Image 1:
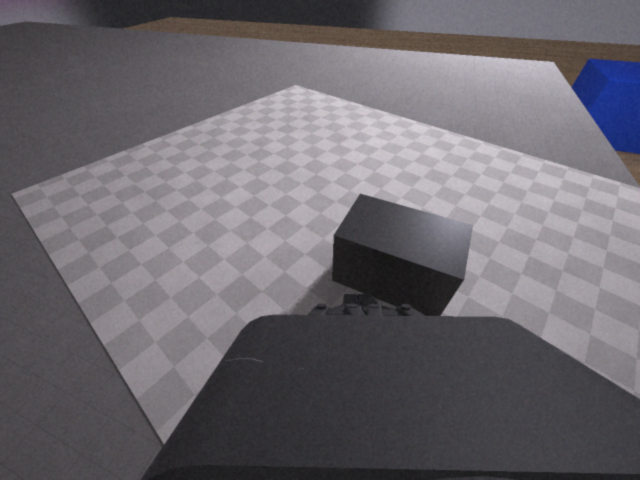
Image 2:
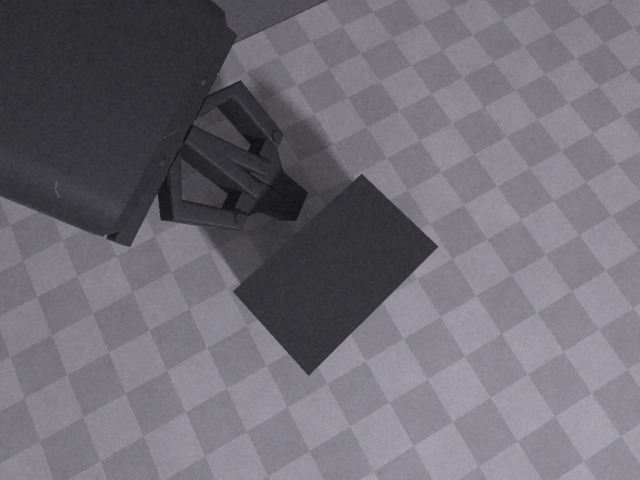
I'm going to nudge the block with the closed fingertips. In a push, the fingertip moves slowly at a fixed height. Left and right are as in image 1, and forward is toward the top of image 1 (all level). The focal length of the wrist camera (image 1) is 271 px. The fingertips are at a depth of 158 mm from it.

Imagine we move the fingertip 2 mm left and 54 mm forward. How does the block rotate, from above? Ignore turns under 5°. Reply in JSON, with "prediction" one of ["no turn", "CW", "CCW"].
{"prediction": "CW"}

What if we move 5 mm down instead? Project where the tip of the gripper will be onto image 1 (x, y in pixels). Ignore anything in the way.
(356, 310)

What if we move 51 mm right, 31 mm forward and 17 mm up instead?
(437, 246)
